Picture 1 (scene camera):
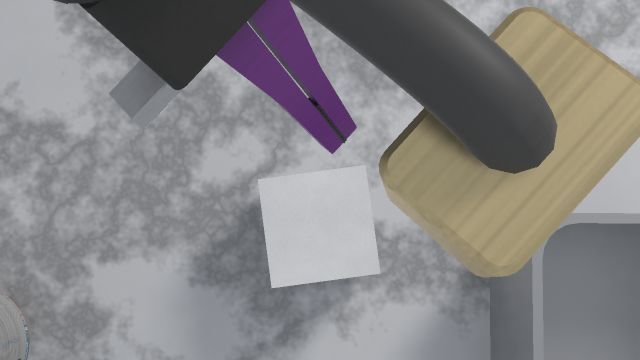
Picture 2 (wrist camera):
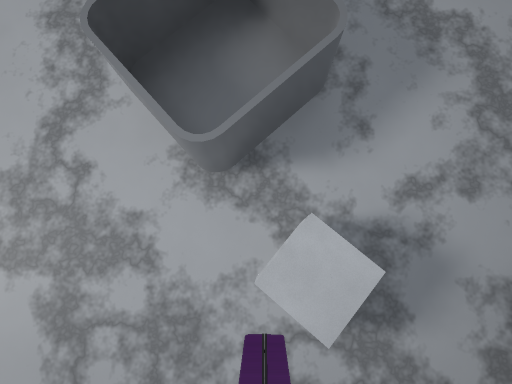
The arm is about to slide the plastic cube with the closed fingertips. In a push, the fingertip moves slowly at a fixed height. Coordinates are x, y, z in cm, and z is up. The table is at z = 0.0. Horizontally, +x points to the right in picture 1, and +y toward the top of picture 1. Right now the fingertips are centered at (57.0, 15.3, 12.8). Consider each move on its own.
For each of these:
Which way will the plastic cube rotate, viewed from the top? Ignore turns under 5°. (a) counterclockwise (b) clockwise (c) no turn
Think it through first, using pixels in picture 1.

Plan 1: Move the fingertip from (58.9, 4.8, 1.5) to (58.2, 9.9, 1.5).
Center of mass: (318, 225)
Path: (363, 328) to (352, 247)
Looking along the push, its line passes 1.9 cm right of the center of mass.
Pushing on the right turns it counterclockwise.
Answer: a

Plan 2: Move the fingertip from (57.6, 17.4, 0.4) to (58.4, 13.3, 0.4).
Center of mass: (318, 225)
Path: (342, 130) to (355, 192)
Looking along the push, its line passes 2.7 cm left of the center of mass.
Pushing on the left turns it clockwise.
Answer: b

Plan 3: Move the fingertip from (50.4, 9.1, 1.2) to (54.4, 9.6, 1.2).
Center of mass: (318, 225)
Path: (228, 259) to (293, 250)
Looking along the push, its line passes 1.4 cm right of the center of mass.
Pushing on the right turns it counterclockwise.
Answer: a

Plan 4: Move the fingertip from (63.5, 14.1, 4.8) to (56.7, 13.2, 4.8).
Center of mass: (318, 225)
Path: (447, 176) to (329, 192)
Looking along the push, its line passes 1.8 cm right of the center of mass.
Pushing on the right turns it counterclockwise.
Answer: a

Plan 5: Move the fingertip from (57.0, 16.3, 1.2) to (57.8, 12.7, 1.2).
Center of mass: (318, 225)
Path: (333, 146) to (345, 201)
Looking along the push, its line passes 2.0 cm left of the center of mass.
Pushing on the left turns it clockwise.
Answer: b
